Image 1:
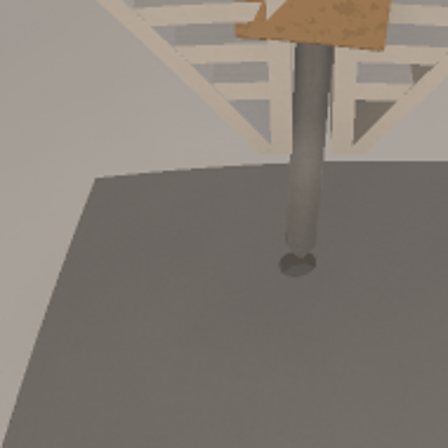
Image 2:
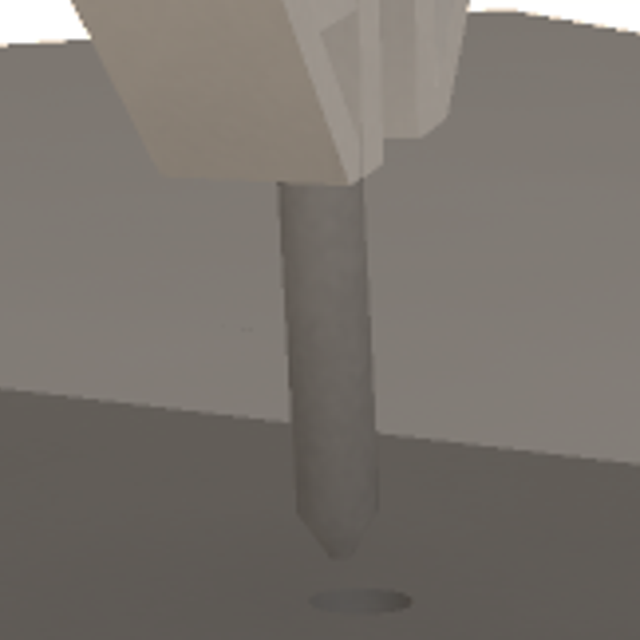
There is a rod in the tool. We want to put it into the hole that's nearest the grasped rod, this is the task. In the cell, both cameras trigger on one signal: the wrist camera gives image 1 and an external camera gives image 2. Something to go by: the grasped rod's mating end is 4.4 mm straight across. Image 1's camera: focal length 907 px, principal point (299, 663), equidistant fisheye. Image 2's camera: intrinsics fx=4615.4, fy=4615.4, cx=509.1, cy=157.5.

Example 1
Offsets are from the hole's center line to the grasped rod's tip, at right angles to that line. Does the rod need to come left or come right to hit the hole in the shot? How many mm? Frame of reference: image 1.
Left, 0.7 mm
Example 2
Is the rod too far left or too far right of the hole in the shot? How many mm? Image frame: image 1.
Right, 0.7 mm
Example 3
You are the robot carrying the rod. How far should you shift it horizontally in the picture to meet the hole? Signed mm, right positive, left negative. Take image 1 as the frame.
-0.7 mm
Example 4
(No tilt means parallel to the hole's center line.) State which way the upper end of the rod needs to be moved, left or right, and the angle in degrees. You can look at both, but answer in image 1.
Left, 11 degrees
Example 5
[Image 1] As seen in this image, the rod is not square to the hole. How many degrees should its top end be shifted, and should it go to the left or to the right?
11 degrees, to the left
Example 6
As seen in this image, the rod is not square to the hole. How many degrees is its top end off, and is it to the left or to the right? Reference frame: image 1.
11 degrees, to the right
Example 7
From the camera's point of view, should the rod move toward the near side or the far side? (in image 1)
Toward the far side.
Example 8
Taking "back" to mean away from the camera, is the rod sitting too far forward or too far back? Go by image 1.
too far forward
